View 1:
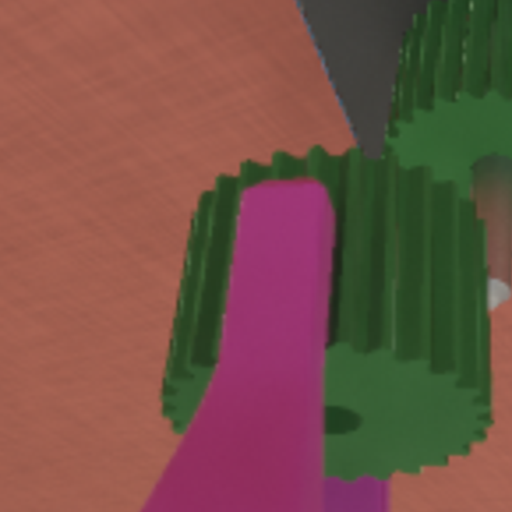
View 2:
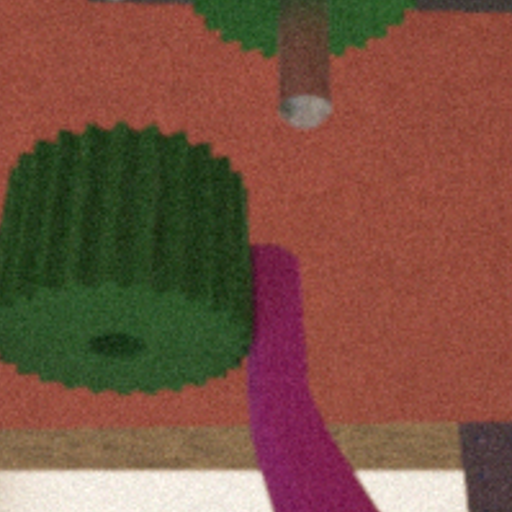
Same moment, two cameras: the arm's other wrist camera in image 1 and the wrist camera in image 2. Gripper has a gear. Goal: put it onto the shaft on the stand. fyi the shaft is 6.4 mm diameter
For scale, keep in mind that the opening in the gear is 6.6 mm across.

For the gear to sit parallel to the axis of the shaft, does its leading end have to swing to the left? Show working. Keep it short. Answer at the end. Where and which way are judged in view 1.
Leading end at (340, 237)
20 mm back along its center line: (327, 416)
If it were straight, that would be at (303, 412)
The difference has a component of 23.6 px to the right
At about 10.7 px/mm, that's 23.6 / 10.7 = 2.2 mm
Its tail end leans asin(2.2 / 20) = 6° that way, so its leading end points to the left
So: No

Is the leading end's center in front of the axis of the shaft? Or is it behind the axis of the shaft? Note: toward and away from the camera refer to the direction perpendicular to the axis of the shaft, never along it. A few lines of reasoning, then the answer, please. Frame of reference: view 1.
View 1: leading end at (340, 237), shaft at (483, 301)
View 2: leading end at (128, 196), shaft at (304, 120)
Let g be the gap along the axis, d the offset away from view 1's camera, and s the offset to the right in view 1
s ≈ -17.0 mm
In view 1 it looks -5.0 mm out along the axis: 0.85 g + 0.52 d + 0.04 s = -5.0
In view 2 it looks -22.7 mm across the axis (right is positive): 0.91 d + 0.41 s = -22.7
Solving: g = 5.5 mm, d = -17.3 mm
So: In front
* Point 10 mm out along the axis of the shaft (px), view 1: (476, 375)
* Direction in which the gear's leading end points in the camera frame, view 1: [0.03, -0.79, 0.61]
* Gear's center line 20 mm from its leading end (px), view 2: (117, 342)
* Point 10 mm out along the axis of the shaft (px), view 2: (306, 194)
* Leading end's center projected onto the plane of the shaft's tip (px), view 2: (132, 159)
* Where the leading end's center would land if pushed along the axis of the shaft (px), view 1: (348, 195)
